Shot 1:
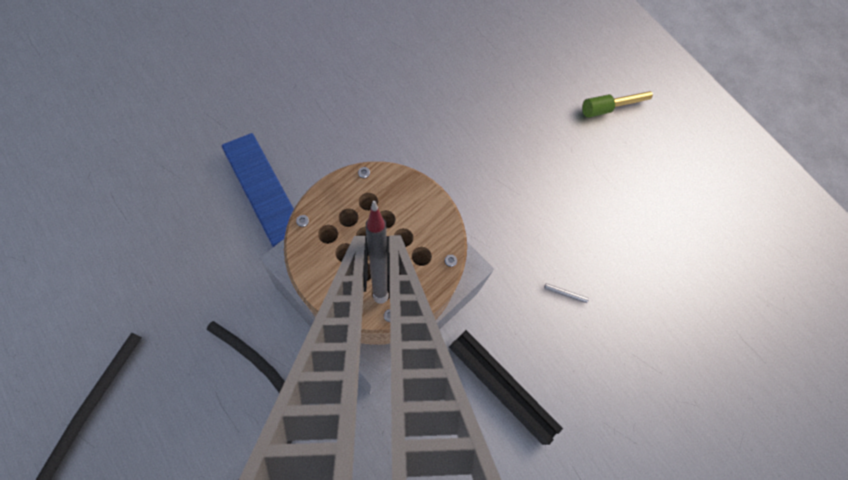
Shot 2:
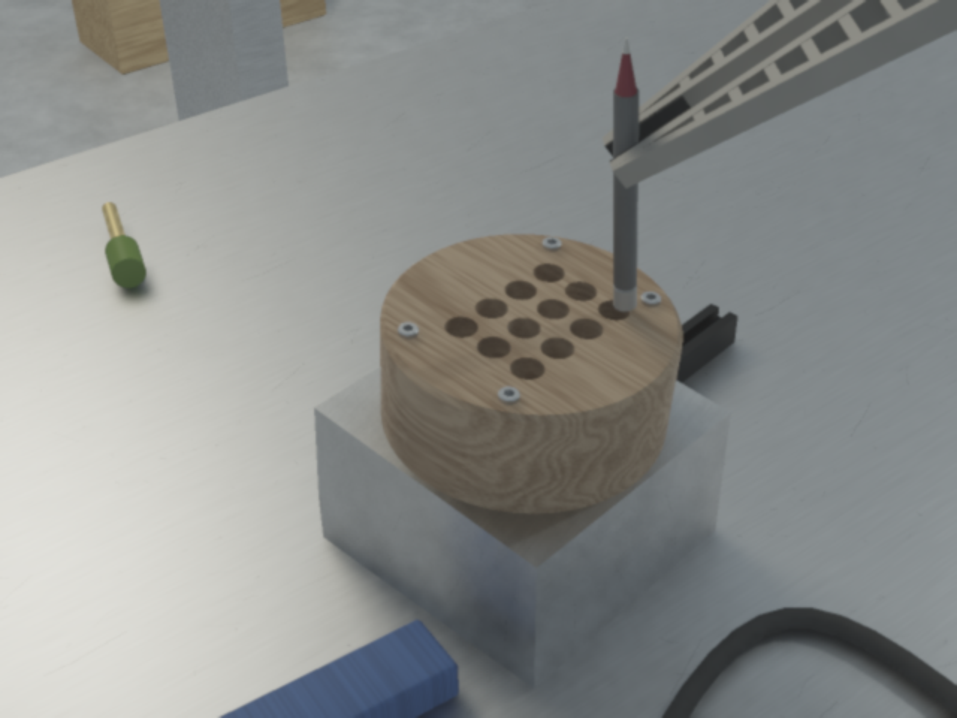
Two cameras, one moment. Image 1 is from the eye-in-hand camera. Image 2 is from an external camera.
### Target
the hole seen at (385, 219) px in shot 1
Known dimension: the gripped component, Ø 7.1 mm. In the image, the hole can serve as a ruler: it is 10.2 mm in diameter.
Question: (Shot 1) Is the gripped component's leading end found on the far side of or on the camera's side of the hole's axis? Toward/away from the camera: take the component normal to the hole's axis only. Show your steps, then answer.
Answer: Shot 1: leading end at [380, 297], hole at [385, 219]
Shot 2: leading end at [625, 306], hole at [491, 308]
Let g be the gap along the axis, d the offset away from shot 1's camera, and s the offset to the right in shot 1
s ≈ -4.3 mm
In shot 1 it looks -37.0 mm out along the axis: 0.38 g + 0.93 d + 0.02 s = -37.0
In shot 2 it looks 2.9 mm out along the axis: 0.79 g - 0.11 d + 0.6 s = 2.9
Solving: g = 1.3 mm, d = -40.2 mm
So: camera's side
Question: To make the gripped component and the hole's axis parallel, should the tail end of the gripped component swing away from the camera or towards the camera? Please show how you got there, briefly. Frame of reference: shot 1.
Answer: Leading end at [380, 297]
50 mm back along its center line: [377, 253]
If it were straight, that would be at [378, 266]
The difference has a component of 13.5 px away from the camera
At about 2.48 px/mm, that's 13.5 / 2.48 = 5.4 mm
Its tail end leans asin(5.4 / 50) = 6° that way, so its leading end points towards the camera
So: towards
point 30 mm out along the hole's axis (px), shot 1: [384, 194]
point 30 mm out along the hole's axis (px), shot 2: [496, 226]
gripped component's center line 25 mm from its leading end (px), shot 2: [625, 239]
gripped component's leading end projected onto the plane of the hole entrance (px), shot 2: [624, 310]
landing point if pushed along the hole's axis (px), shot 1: [380, 297]
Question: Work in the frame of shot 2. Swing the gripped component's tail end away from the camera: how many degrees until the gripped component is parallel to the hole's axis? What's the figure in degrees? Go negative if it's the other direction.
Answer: +1
